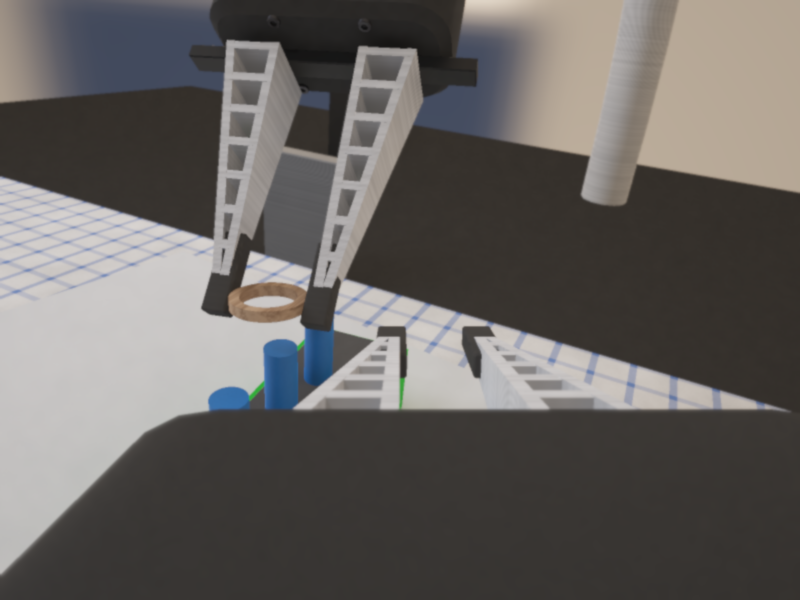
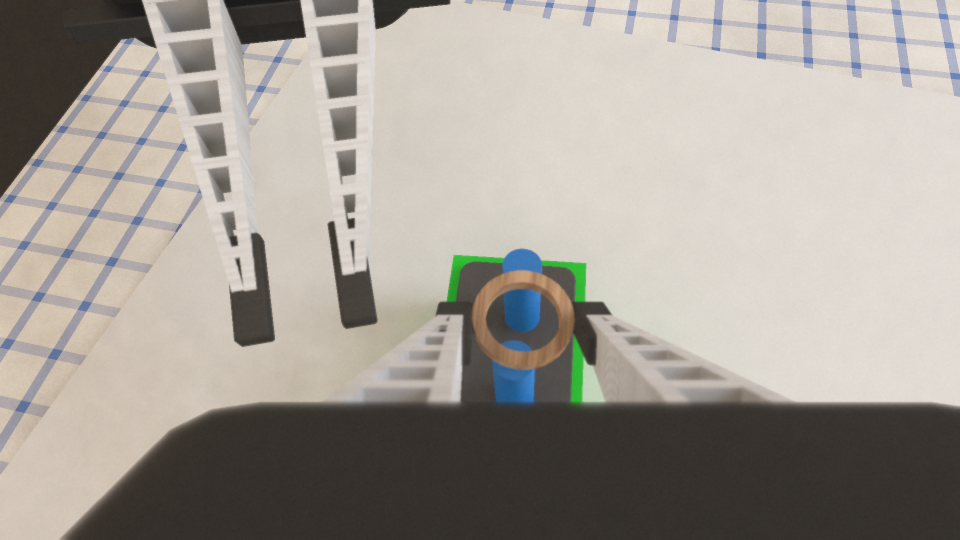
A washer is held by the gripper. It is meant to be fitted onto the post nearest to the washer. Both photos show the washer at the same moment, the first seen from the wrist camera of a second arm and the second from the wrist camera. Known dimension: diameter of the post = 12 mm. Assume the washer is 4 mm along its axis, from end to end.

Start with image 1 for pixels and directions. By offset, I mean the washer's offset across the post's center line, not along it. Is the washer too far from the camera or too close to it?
Too close to the camera, by 1.5 mm.
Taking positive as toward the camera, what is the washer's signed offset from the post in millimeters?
+1.5 mm
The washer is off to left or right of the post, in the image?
Left
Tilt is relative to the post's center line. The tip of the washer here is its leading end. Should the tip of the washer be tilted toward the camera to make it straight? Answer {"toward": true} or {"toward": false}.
{"toward": false}
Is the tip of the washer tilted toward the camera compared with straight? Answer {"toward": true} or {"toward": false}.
{"toward": true}
